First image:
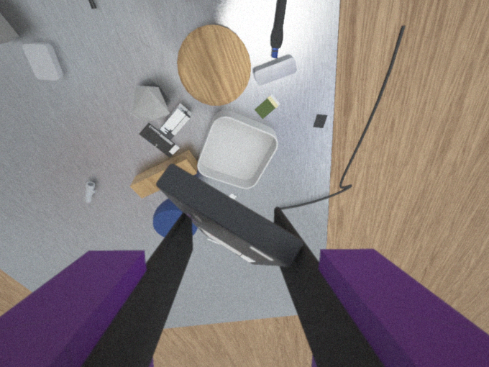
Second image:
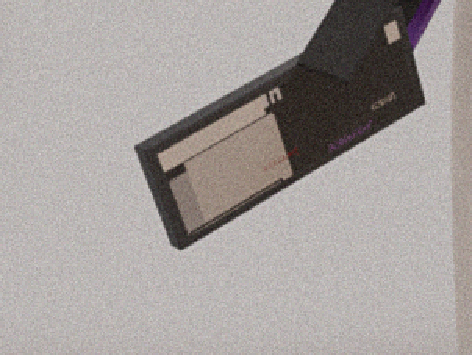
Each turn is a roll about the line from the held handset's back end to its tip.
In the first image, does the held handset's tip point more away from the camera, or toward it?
away

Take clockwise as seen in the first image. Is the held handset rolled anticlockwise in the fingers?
no
